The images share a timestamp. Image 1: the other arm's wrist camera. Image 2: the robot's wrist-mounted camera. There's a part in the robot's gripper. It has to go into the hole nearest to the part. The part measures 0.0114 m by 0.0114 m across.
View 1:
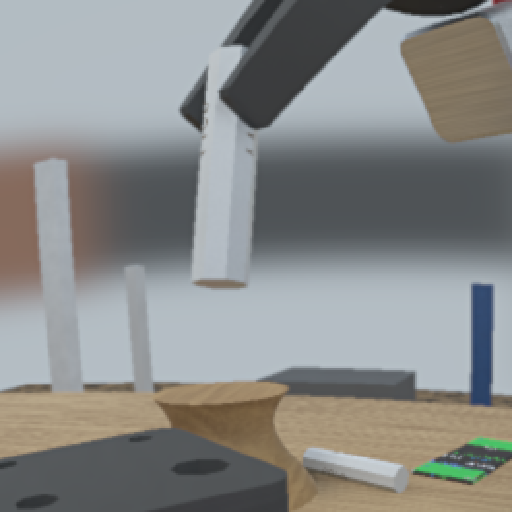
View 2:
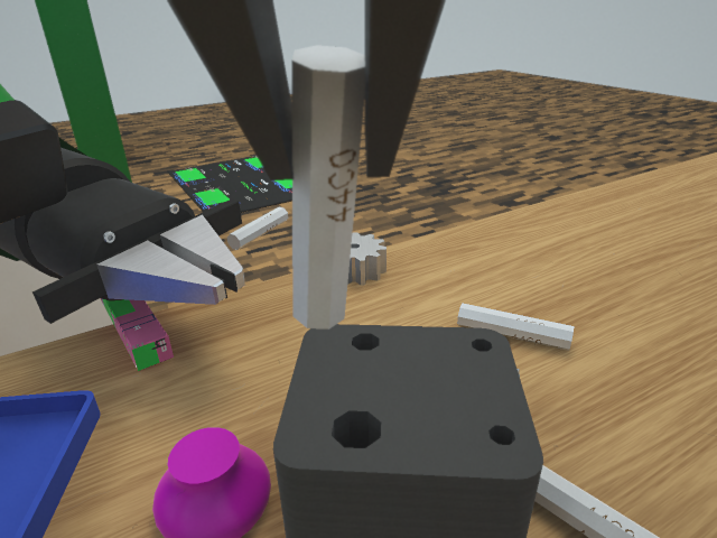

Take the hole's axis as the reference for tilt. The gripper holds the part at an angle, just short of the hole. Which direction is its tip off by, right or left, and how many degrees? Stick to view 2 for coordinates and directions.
Left, 5.0 degrees
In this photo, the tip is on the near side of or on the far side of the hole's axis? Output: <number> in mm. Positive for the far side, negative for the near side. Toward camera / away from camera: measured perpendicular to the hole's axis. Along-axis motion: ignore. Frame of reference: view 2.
-3.3
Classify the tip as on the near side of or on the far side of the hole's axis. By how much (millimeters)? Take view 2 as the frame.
3.3 mm to the near side
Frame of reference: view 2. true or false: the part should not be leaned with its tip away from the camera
true
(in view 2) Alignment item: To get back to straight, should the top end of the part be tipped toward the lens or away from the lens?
The top end should be tipped 11.6° away from the lens.
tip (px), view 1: [220, 284]
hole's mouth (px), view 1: [200, 467]
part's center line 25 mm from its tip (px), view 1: [227, 174]
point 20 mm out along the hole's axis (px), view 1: [193, 381]
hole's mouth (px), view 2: [356, 428]
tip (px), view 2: [319, 310]
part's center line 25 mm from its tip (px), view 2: [323, 218]
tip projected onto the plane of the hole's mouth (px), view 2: [328, 440]
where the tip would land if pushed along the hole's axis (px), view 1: [231, 470]
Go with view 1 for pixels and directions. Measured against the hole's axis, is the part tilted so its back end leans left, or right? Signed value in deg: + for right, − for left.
6.7
